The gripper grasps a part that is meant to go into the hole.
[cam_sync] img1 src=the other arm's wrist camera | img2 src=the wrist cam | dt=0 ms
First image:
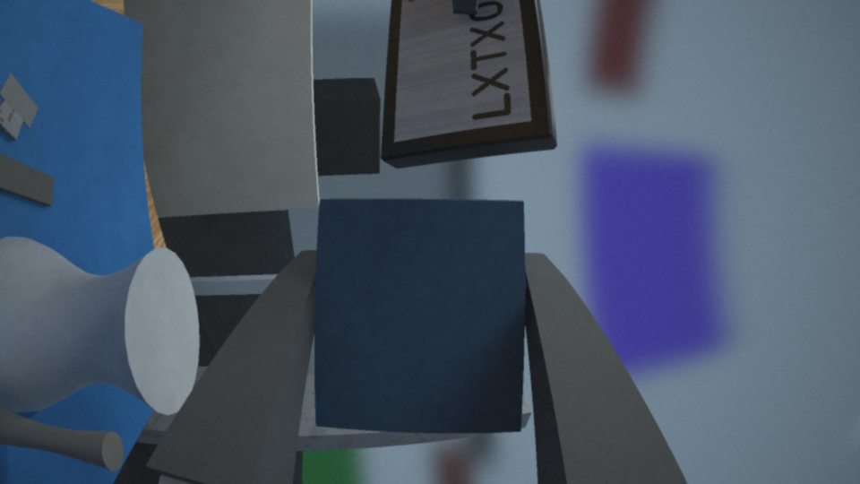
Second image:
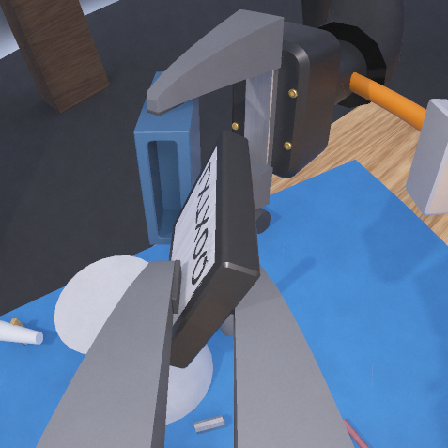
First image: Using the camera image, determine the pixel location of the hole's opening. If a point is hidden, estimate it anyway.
(421, 206)
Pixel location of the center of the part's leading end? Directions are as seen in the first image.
(465, 154)
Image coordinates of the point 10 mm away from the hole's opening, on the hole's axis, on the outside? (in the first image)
(422, 176)
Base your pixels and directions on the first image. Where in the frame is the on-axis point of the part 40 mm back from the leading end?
(463, 38)
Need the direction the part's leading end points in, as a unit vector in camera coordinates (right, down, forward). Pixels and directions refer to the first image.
[-0.01, 0.99, -0.13]
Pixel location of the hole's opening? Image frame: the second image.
(166, 194)
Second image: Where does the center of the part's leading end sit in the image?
(207, 185)
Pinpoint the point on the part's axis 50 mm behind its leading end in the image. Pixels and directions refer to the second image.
(203, 281)
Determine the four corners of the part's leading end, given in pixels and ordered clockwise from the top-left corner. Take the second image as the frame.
(224, 130), (246, 139), (194, 231), (174, 225)
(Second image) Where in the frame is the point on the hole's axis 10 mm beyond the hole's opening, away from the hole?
(164, 208)
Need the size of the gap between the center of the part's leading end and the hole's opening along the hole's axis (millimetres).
11.3 mm
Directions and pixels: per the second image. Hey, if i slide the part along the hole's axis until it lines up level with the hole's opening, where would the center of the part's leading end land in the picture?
(208, 169)
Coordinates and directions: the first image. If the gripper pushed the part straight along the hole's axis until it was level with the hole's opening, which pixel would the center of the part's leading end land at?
(465, 192)
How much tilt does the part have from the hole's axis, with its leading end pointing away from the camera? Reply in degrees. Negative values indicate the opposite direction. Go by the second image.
0
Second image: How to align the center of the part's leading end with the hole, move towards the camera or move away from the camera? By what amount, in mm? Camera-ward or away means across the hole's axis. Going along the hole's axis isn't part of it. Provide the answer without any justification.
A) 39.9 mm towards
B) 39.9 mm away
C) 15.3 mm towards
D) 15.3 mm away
D
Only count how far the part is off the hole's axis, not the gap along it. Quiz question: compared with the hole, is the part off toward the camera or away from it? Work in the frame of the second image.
Toward it
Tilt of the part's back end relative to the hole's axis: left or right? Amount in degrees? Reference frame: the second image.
0 deg
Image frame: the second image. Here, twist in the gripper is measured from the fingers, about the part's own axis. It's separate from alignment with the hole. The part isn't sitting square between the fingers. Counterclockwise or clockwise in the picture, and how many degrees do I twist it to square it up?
Counterclockwise, 25°
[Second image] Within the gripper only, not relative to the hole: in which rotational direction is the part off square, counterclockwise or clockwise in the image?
Clockwise
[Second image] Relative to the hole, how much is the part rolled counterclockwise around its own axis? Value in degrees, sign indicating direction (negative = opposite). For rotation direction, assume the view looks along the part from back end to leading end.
-25
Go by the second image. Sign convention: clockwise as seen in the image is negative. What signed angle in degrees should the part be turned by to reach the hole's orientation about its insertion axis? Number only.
25
